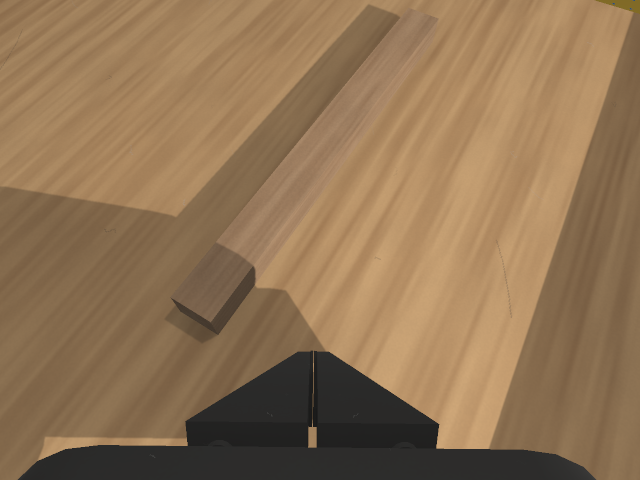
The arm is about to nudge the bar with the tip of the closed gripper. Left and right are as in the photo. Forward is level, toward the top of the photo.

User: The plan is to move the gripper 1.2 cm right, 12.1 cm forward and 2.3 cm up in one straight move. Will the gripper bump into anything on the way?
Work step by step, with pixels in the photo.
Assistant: Path of the gripper's tip: (313, 359) to (346, 42)
Height above the table: 0.8 cm to 3.0 cm
Nothing is in the way.
Answer: No.

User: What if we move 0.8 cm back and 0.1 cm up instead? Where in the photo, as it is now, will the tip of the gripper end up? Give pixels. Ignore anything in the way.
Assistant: (313, 383)

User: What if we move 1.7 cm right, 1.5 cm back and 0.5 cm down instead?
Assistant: (369, 411)

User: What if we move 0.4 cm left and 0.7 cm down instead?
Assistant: (300, 364)

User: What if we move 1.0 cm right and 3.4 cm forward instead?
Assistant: (343, 261)
